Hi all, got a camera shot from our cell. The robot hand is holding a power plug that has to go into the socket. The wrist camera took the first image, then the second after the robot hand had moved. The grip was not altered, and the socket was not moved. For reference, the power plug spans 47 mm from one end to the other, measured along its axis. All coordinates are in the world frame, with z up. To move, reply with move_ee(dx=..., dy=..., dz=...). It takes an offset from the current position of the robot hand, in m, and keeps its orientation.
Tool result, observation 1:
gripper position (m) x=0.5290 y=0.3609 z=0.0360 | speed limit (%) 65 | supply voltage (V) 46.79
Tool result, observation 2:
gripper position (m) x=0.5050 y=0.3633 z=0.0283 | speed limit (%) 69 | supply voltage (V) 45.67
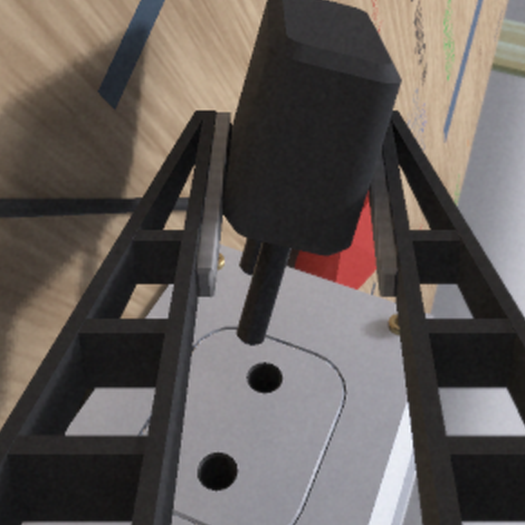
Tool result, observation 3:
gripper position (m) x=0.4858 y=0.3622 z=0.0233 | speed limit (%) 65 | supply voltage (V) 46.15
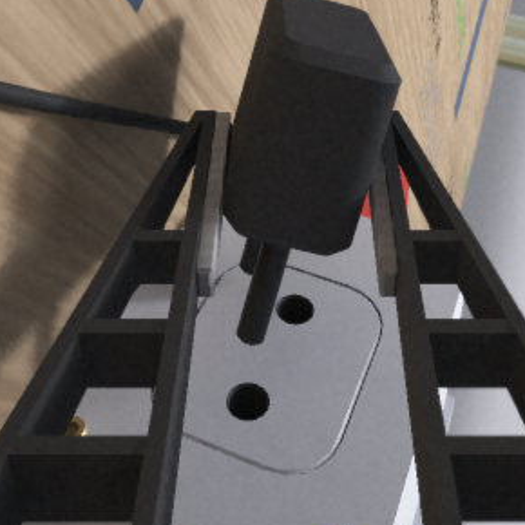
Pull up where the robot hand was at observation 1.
x=0.5290 y=0.3609 z=0.0360
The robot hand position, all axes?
x=0.4858 y=0.3622 z=0.0233
